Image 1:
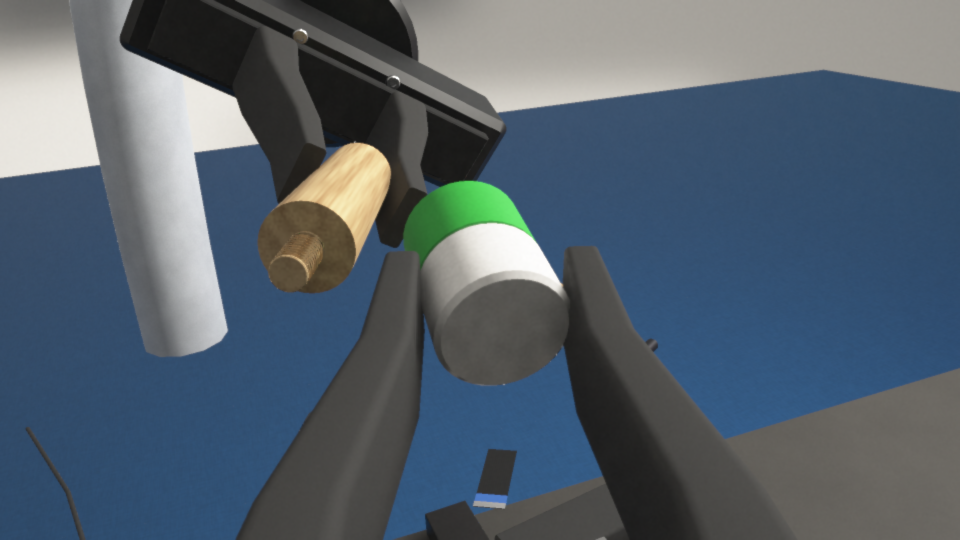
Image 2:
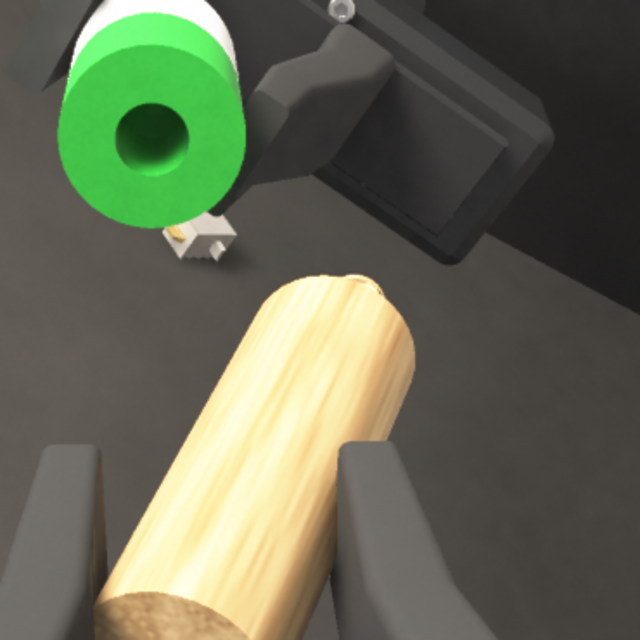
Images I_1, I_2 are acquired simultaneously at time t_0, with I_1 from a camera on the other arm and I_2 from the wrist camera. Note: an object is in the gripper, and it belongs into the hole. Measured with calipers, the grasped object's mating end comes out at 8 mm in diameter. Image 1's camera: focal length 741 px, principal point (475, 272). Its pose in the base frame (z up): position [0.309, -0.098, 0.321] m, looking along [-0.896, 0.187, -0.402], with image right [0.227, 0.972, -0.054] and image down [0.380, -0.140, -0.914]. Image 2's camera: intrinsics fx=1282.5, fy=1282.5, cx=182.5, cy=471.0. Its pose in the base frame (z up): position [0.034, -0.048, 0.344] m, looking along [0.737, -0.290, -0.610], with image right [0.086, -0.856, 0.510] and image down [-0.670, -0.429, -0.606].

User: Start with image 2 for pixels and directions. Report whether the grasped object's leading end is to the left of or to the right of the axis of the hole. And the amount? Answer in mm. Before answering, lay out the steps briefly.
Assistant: Tip at (356, 301), hole at (151, 139)
Gap along the axis ≈ 1.4 mm
Pushed straight in, it lands at (355, 296)
Its miss has a component of 179.1 px to the right
Scale that way ≈ 7.88 px/mm
Offset = 179.1 / 7.88 = 22.7 mm
=> 22.7 mm right
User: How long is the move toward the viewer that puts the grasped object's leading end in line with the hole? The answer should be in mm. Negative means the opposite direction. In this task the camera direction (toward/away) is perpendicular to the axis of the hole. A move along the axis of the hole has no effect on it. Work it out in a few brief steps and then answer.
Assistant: Image 2: tip at (356, 301), hole at (151, 139)
Image 1: tip at (287, 274), hole at (462, 234)
Let g be the gap along the axis, d the offset away from image 2's camera, and s the offset to the right in image 2
s ≈ 22.7 mm
In image 2 it looks 19.2 mm out along the axis: 0.32 g + 0.92 d - 0.2 s = 19.2
In image 1 it looks 6.4 mm out along the axis: 0.54 g - 0.42 d + 0.72 s = 6.4
Solving: g = 1.3 mm, d = 25.4 mm
=> +25.4
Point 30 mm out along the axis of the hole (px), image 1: (433, 169)
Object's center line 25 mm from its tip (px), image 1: (318, 231)
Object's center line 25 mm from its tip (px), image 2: (309, 396)
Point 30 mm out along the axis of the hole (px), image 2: (148, 237)
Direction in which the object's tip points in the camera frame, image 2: [0.32, -0.55, 0.77]
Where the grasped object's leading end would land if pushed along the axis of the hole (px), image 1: (288, 278)
